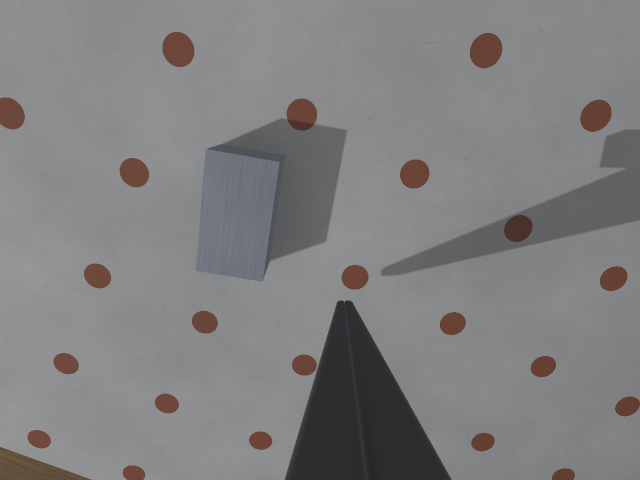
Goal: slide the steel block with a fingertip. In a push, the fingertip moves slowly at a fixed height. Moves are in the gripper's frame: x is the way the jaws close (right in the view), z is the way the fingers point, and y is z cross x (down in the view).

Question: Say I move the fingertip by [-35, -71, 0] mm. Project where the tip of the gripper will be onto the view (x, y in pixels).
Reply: [251, 125]

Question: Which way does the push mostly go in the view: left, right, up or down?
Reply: up

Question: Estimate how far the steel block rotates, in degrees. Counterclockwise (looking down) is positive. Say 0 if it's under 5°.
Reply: 20

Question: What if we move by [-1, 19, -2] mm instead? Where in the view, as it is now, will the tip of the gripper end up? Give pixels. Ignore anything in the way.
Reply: [341, 346]

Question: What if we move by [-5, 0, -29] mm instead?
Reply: [335, 343]

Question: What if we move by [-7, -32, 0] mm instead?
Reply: [327, 229]

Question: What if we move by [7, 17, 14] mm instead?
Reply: [356, 322]

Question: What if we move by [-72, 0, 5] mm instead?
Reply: [176, 296]

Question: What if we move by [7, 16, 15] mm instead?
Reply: [357, 320]
